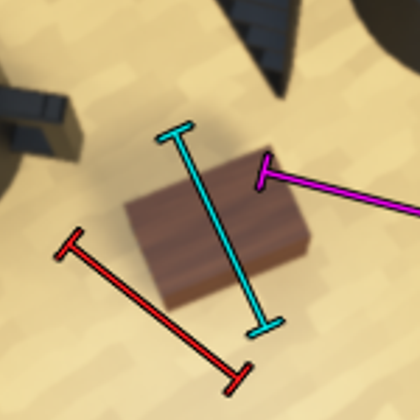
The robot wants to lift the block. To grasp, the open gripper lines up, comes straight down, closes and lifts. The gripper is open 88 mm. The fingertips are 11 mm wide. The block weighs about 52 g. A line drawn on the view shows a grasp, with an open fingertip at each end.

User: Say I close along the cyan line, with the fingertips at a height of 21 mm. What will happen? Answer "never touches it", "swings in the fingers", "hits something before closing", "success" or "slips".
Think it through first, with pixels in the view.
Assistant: Open fingertips: (174, 132) and (265, 327)
Way in: clear.
The fingers overlap it by 14 mm from their tips.
Width at the pads: 39 mm
Once gripped, the pads press on it head-on.
Weight: about 52 g
Center of mass: (217, 230), 1 mm horizontally from the middle of where it's gripped
The pads can hold that.
Answer: success
